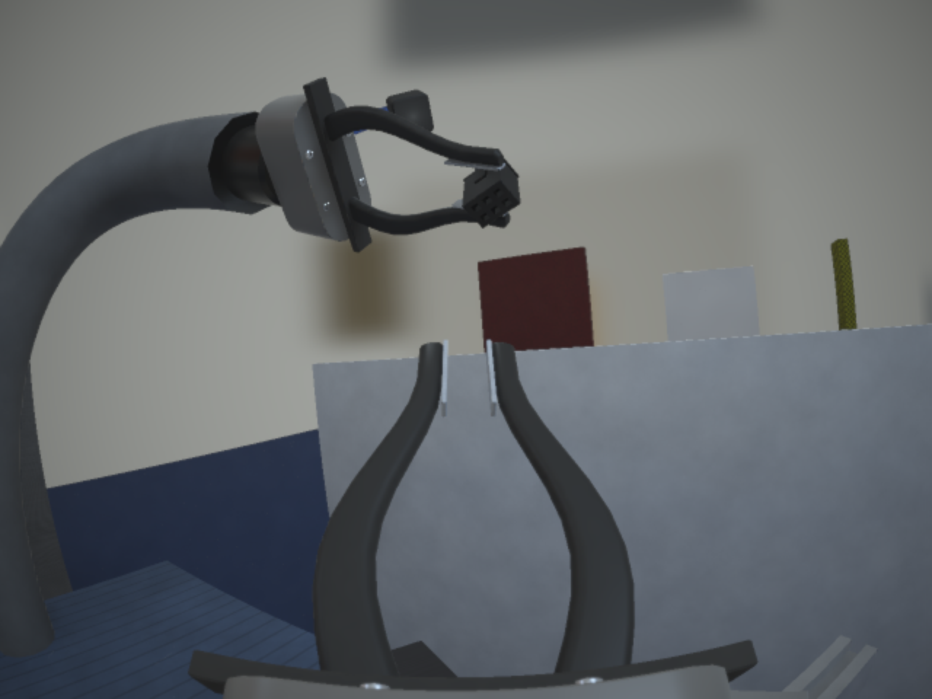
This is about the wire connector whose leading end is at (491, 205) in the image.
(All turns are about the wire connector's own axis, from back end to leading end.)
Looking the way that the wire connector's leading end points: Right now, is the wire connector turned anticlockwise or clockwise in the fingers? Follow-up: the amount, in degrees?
32° clockwise
